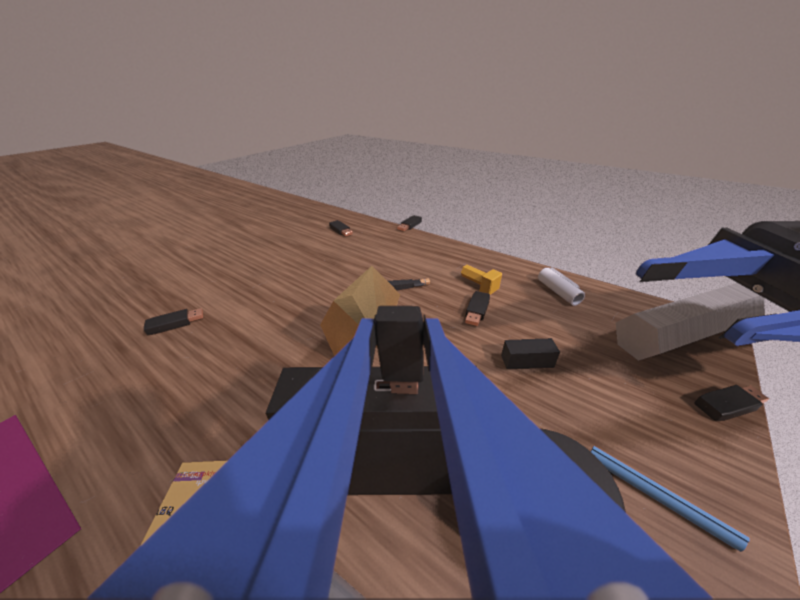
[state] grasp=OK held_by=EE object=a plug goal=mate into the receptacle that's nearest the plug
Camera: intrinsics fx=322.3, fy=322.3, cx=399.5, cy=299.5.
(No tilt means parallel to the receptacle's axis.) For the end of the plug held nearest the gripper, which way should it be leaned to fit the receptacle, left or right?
right
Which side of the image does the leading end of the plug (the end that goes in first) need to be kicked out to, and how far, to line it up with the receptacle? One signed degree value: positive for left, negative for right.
3°
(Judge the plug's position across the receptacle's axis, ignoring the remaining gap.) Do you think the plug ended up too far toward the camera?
Yes
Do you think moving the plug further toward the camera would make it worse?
Yes
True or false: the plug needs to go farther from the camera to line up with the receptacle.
True
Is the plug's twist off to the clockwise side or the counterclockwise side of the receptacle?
clockwise
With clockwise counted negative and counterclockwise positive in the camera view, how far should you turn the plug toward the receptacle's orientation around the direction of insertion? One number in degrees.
+5°
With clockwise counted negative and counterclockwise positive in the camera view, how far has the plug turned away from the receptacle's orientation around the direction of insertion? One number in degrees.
-5°
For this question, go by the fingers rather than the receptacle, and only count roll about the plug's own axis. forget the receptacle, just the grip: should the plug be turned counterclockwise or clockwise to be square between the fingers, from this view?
counterclockwise
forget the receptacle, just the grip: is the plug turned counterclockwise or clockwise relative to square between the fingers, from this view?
clockwise
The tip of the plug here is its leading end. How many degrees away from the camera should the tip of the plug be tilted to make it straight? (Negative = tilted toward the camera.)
-4°
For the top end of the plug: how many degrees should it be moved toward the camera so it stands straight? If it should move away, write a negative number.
-4°
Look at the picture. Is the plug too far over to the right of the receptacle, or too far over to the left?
right
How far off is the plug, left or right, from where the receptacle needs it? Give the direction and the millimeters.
7.1 mm right
